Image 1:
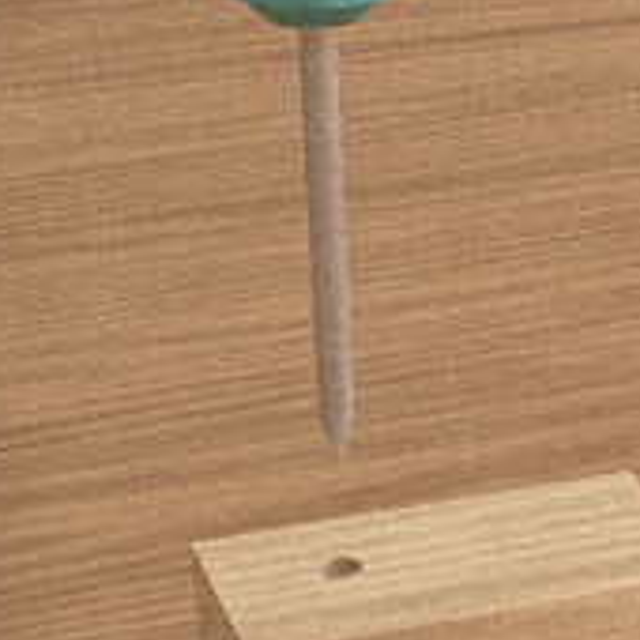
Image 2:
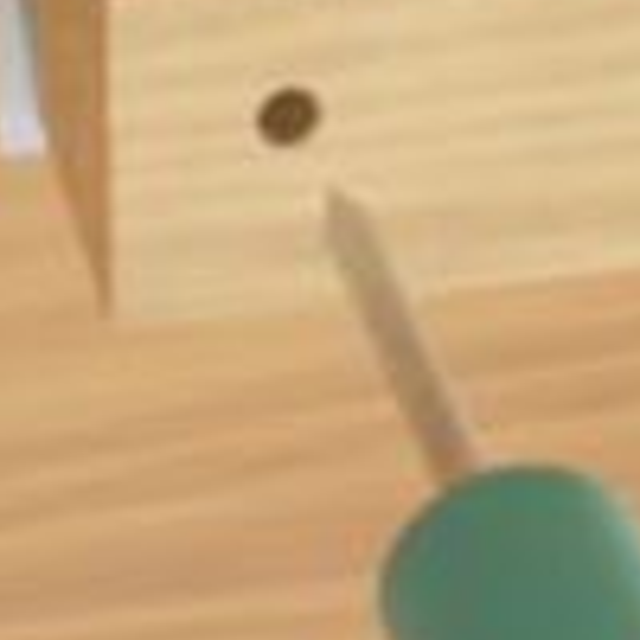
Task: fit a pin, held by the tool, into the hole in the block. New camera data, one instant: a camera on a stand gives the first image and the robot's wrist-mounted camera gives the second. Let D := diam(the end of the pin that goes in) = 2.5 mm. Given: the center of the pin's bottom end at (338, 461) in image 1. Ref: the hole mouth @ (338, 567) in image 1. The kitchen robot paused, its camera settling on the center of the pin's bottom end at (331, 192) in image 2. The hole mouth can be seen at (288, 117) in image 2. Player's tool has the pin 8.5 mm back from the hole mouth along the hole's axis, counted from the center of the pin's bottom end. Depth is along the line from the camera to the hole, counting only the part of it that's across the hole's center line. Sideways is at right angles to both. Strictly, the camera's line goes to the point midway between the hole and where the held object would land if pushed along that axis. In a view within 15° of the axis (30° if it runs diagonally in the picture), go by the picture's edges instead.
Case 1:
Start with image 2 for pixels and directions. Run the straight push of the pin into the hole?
Yes. It's lined up and straight, so push it straight in.
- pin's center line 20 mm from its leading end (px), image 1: (325, 202)
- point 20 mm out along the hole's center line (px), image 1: (325, 315)
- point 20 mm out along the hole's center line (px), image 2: (374, 307)
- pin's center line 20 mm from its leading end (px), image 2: (423, 394)
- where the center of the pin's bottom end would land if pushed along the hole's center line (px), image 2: (296, 115)
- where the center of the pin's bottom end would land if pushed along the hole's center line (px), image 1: (344, 566)
